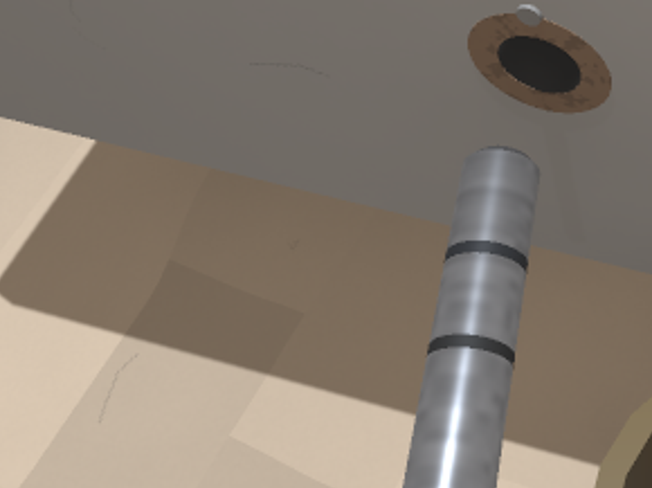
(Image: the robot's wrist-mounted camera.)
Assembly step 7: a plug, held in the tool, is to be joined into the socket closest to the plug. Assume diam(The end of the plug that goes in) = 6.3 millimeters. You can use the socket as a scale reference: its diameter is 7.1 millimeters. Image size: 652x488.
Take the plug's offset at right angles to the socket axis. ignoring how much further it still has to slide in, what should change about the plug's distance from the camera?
make it closer
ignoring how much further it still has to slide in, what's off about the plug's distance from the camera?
it's too far
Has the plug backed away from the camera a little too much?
Yes
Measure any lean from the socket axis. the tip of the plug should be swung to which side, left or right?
right
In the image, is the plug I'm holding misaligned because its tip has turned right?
No
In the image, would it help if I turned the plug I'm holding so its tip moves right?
Yes
